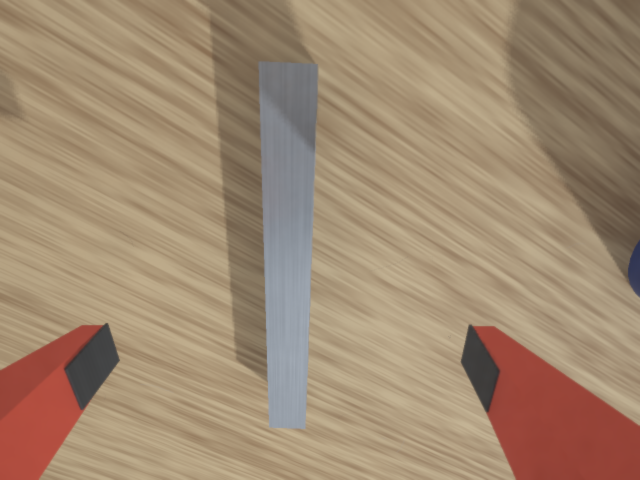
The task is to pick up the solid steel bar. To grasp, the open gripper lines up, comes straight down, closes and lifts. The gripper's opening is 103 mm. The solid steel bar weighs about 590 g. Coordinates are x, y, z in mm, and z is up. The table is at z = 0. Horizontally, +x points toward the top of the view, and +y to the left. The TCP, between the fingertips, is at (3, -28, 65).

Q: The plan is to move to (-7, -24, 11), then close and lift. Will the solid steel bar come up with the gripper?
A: Yes.

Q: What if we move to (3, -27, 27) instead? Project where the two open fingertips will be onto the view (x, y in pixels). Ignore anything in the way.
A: (165, 277) and (425, 277)

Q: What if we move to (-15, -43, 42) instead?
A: (199, 338) and (473, 340)

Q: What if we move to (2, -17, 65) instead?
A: (78, 344) and (425, 345)

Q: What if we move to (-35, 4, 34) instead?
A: (101, 364) and (345, 365)
